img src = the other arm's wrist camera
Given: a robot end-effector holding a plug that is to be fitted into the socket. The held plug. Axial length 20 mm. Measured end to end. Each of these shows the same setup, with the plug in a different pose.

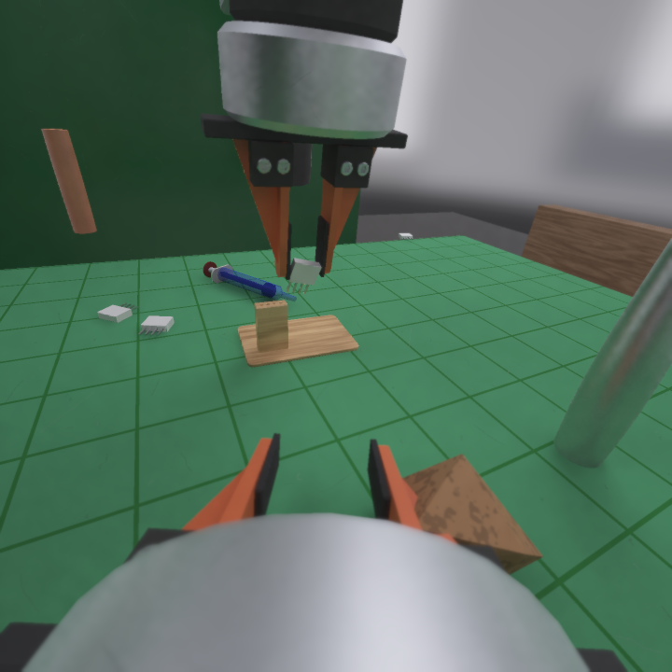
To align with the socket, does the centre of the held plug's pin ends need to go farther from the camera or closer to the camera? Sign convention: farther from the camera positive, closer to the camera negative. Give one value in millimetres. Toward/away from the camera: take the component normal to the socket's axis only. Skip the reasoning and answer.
-6.4

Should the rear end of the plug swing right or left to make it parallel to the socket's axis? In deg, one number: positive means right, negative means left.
-18

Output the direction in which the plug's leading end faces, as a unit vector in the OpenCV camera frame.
[-0.38, 0.70, 0.61]

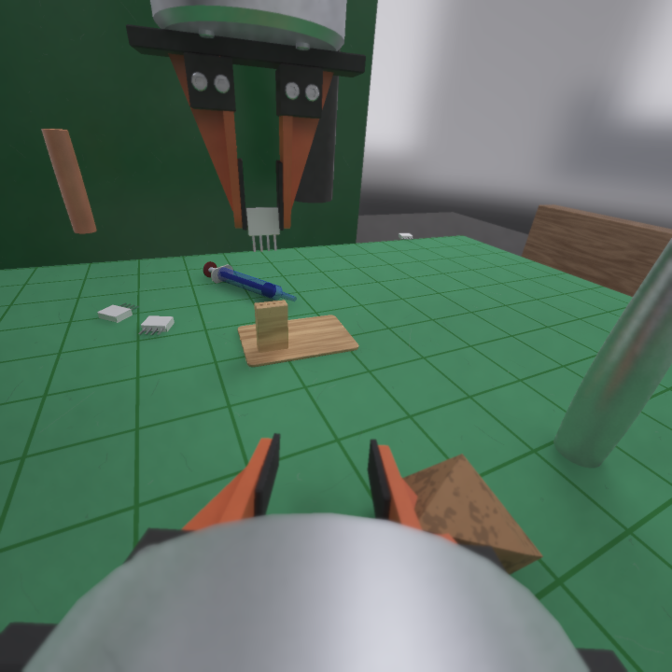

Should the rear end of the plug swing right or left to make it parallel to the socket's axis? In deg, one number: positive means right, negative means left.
+2

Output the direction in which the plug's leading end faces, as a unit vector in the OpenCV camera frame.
[0.01, 0.92, 0.38]

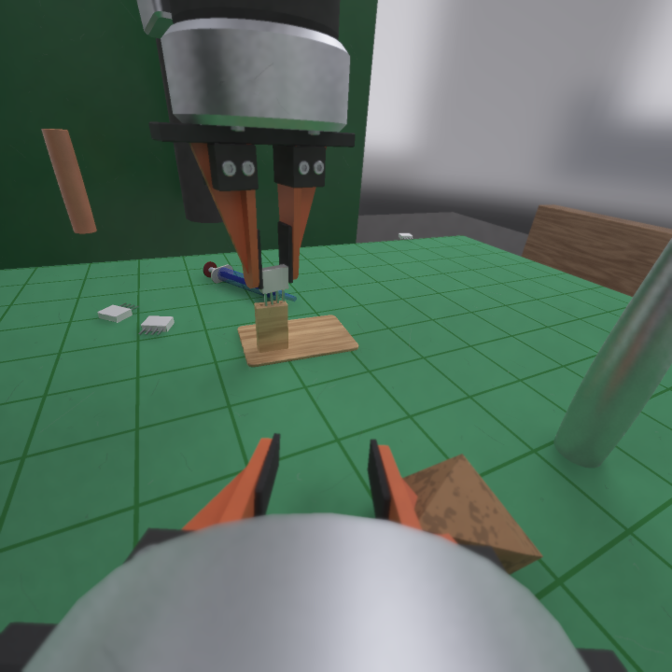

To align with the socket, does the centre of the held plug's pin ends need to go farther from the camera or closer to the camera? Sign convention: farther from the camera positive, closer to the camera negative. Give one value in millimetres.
+1.5

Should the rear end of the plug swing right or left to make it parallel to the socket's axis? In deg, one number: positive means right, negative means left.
+1

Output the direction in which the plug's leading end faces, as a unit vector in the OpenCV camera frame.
[-0.05, 0.86, 0.50]

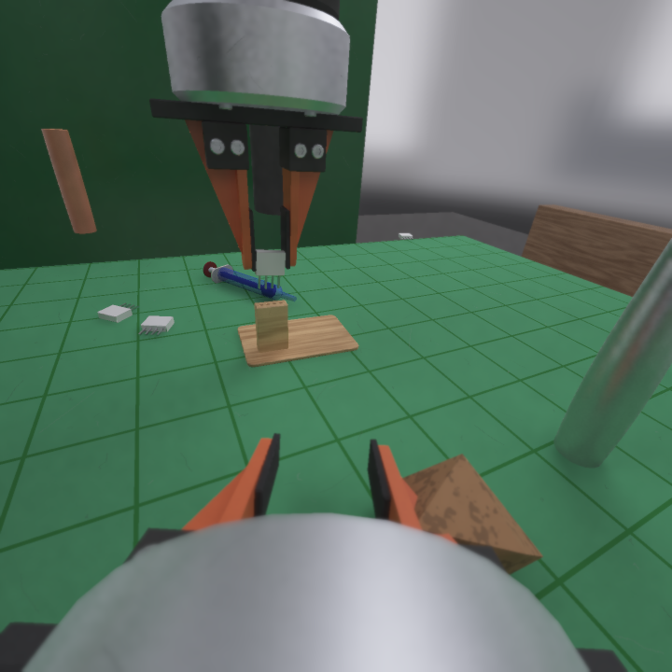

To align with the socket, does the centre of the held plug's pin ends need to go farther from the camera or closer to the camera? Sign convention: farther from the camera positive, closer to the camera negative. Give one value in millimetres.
-3.4

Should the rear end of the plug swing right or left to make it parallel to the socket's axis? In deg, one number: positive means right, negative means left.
-4

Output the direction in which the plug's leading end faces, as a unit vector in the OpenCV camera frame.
[-0.13, 0.87, 0.47]

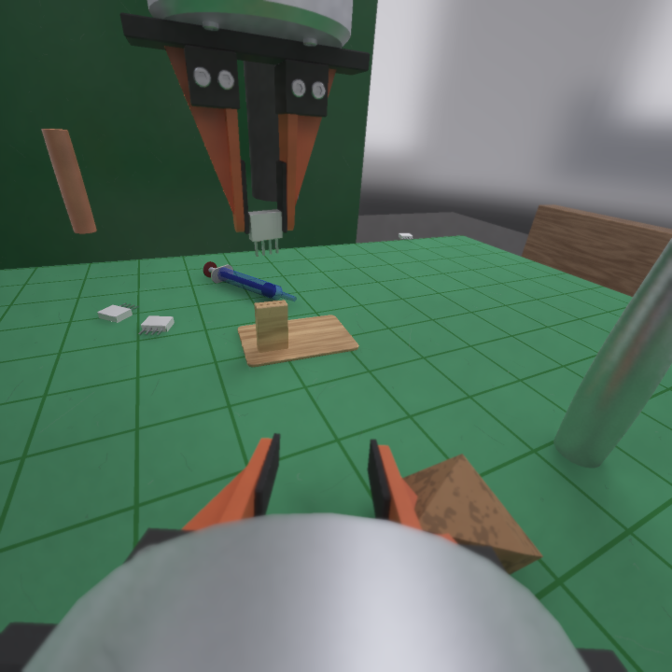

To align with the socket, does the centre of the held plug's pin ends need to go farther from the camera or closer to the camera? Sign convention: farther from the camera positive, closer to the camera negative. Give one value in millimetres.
+5.2

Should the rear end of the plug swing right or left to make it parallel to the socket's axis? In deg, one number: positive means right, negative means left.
+2

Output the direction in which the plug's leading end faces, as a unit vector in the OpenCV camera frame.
[-0.04, 0.83, 0.55]

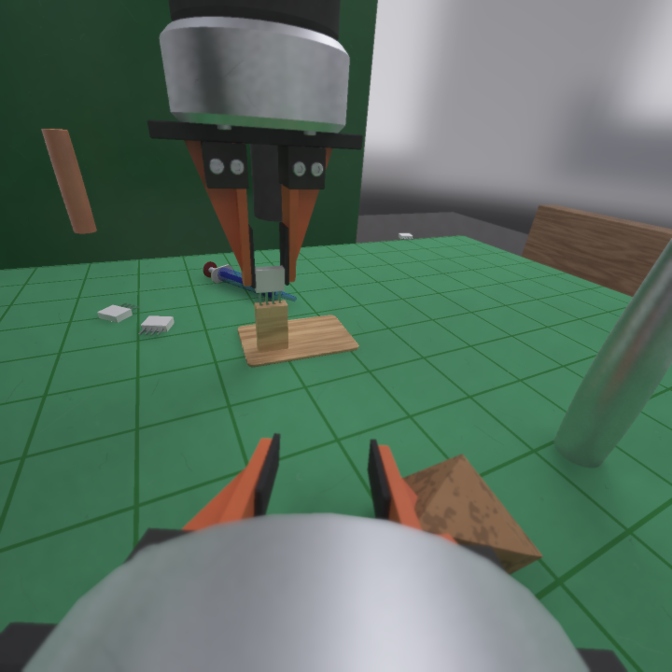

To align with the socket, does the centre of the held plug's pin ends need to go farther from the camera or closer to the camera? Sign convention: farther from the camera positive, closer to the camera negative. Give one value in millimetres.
+1.9

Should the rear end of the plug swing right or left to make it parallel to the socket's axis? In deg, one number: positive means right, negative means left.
-1

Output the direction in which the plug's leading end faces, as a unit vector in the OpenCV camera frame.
[-0.07, 0.86, 0.51]
